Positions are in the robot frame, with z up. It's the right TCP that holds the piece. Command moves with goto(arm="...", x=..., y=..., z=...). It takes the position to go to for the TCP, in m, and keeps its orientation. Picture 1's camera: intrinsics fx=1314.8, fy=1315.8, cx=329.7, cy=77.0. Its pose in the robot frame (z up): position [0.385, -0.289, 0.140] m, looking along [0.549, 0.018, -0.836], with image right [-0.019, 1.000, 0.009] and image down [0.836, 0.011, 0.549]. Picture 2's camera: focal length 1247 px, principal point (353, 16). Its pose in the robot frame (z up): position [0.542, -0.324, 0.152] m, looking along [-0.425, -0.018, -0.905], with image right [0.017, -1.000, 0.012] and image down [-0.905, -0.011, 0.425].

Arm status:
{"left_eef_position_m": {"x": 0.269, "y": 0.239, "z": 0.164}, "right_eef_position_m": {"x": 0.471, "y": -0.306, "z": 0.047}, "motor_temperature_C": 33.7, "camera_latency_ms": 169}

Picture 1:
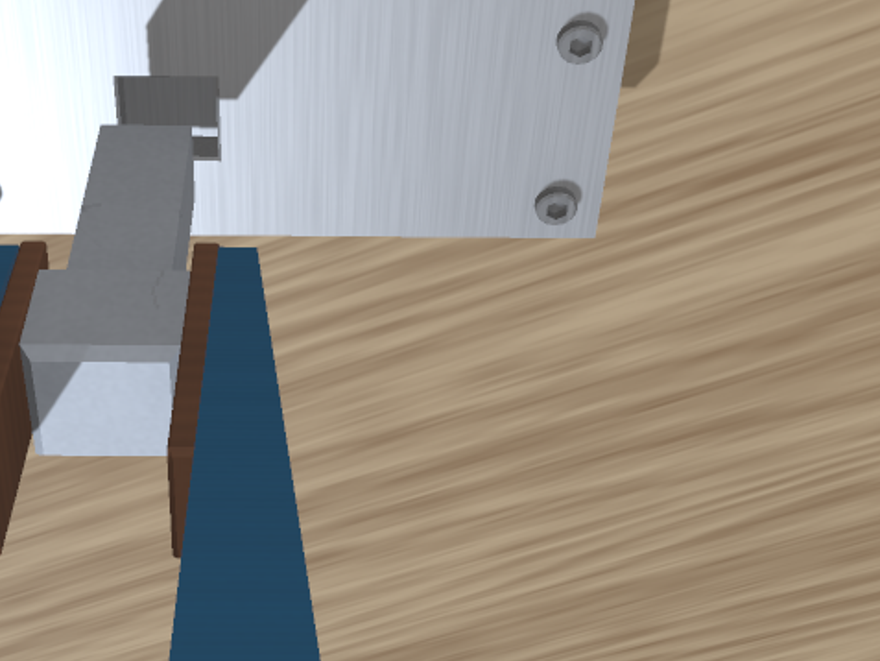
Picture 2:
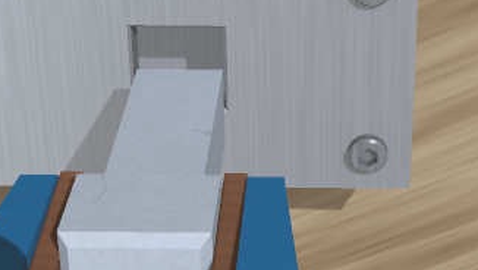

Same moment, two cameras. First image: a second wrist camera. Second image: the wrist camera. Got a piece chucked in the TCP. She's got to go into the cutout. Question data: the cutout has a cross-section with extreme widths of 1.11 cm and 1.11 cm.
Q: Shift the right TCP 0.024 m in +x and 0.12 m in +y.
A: goto(arm="right", x=0.495, y=-0.186, z=0.047)
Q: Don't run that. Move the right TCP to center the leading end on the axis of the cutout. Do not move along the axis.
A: goto(arm="right", x=0.471, y=-0.305, z=0.047)
